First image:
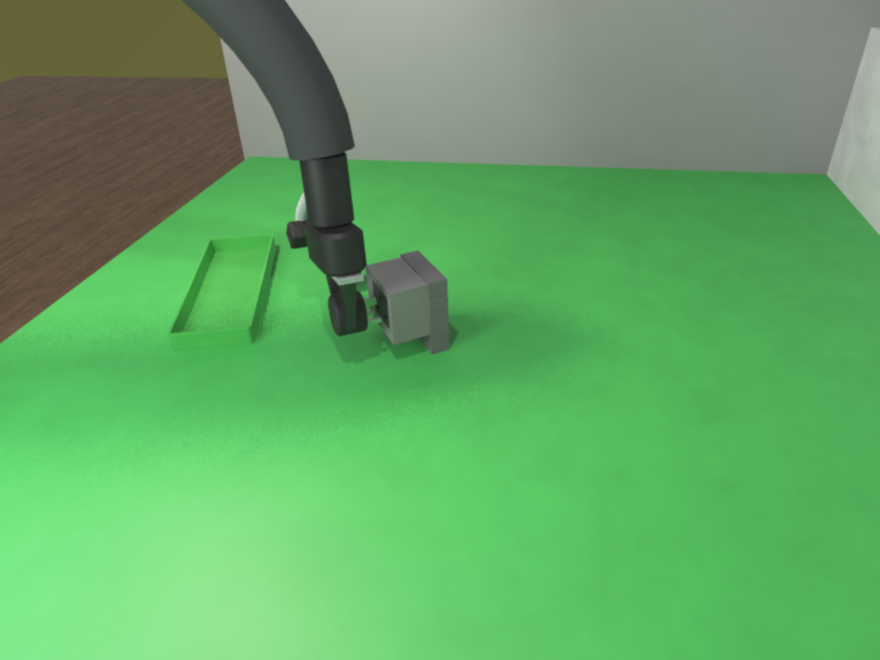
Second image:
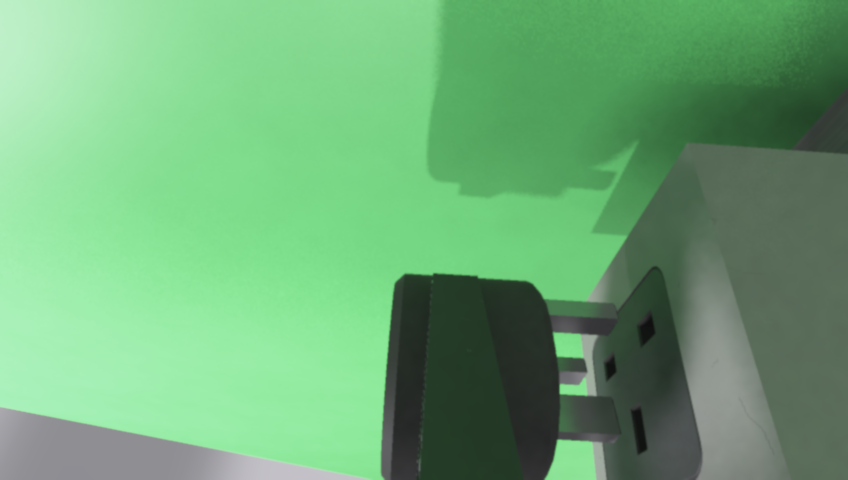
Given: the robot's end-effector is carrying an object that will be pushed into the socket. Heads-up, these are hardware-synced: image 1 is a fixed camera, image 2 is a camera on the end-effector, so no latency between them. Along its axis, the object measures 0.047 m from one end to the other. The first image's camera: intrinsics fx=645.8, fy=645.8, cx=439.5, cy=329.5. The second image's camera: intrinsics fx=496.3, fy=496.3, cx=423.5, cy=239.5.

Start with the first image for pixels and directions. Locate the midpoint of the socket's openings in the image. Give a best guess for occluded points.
[380, 304]

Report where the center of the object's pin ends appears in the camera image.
[376, 307]

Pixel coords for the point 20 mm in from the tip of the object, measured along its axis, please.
[358, 311]

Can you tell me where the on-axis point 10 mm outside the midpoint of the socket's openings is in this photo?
[371, 306]

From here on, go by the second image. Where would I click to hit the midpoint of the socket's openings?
[633, 391]

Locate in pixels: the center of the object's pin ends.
[606, 385]

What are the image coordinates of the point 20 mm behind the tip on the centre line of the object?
[514, 380]

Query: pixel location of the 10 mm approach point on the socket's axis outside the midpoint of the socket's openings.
[585, 387]

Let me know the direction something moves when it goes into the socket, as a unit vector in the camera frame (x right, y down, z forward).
[1.00, 0.08, -0.02]

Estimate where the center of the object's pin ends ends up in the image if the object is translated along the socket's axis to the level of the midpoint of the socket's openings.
[630, 388]

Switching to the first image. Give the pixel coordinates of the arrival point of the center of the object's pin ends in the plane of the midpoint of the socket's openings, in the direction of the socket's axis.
[381, 305]

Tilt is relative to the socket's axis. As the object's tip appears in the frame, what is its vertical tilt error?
Tip tilted down

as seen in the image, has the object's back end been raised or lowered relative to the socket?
it's been raised.

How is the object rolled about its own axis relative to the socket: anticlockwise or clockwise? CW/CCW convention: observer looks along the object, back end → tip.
anticlockwise

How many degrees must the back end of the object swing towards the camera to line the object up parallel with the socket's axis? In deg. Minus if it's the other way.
0

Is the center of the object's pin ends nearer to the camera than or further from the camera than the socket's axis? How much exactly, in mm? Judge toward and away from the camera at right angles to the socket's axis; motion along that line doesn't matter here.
0.2 mm nearer

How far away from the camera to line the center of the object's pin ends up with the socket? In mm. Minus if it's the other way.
0.2

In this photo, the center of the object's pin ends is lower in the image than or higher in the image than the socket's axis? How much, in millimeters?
1.5 mm lower

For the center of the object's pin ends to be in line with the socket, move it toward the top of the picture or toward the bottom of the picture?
up

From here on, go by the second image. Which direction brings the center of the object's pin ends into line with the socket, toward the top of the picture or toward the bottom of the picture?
down

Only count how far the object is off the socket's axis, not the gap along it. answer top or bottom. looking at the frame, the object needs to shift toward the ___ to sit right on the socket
bottom
